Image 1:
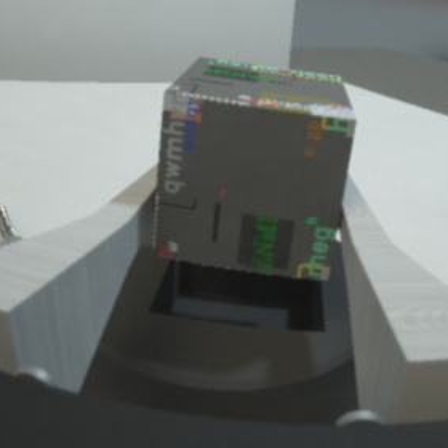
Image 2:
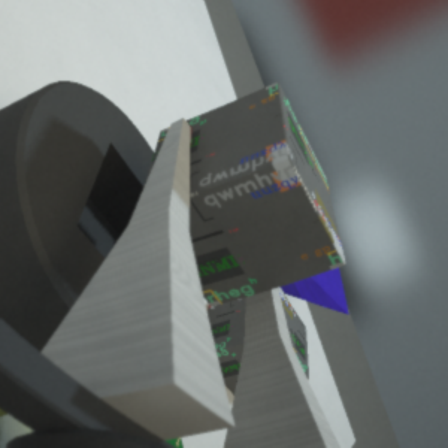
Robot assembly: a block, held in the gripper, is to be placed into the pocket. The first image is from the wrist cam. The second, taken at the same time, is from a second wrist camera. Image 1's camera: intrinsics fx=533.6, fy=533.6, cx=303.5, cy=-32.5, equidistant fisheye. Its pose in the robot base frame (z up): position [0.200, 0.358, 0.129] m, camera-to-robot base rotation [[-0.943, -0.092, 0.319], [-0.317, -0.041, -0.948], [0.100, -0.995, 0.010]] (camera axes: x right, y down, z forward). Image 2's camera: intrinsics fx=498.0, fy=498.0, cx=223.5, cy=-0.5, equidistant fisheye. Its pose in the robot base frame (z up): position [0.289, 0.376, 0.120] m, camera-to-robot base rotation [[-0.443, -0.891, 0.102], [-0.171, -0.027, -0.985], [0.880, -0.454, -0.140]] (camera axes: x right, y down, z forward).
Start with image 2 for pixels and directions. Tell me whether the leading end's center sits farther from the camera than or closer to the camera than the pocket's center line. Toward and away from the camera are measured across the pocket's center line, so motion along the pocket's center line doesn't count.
Closer
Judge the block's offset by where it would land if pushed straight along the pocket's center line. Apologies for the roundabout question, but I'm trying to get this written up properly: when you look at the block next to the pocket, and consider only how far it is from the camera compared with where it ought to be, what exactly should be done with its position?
Move it farther from the camera
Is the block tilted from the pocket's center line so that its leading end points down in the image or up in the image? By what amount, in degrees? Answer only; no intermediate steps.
Up, 3 degrees
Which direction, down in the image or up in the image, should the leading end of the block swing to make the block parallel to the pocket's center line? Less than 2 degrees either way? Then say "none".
Down
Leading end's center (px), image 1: [246, 230]
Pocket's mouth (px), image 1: [243, 279]
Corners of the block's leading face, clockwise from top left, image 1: [185, 187], [320, 206], [327, 281], [152, 255]
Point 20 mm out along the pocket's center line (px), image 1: [248, 220]
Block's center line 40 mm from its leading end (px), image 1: [264, 91]
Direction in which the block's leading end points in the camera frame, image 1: [-0.14, 0.99, 0.01]
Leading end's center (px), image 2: [182, 216]
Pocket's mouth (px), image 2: [135, 228]
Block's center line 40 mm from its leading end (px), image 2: [304, 173]
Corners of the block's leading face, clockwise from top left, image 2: [159, 130], [216, 218], [209, 306], [135, 213]
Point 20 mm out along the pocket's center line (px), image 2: [187, 209]
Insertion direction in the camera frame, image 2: [-0.88, 0.45, 0.14]
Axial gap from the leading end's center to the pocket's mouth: 18.6 mm
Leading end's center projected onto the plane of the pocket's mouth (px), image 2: [133, 234]
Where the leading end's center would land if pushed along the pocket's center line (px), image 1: [242, 285]
